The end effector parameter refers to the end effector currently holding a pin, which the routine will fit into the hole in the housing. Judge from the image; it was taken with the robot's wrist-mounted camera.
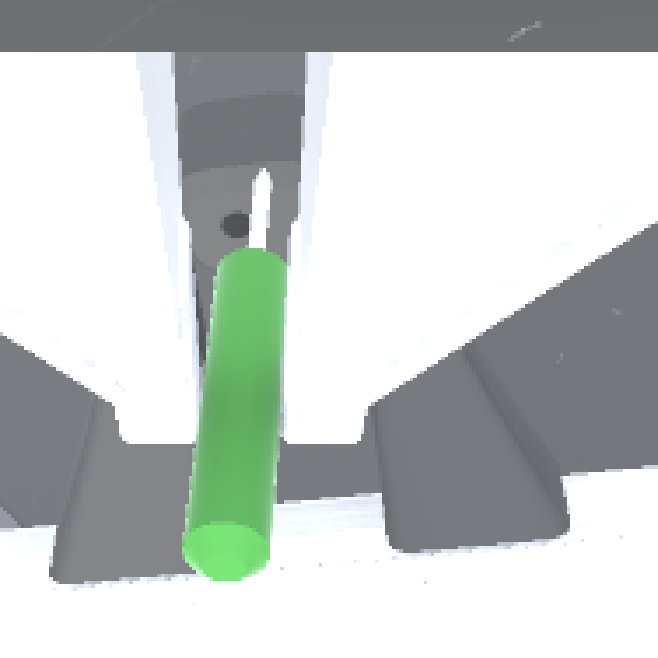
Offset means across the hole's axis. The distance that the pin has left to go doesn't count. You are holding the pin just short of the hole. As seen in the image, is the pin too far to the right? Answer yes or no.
Yes

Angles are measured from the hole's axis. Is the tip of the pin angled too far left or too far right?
Too far right

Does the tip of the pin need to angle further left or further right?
Further left

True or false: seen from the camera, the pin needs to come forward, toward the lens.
False

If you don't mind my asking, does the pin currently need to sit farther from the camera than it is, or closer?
farther
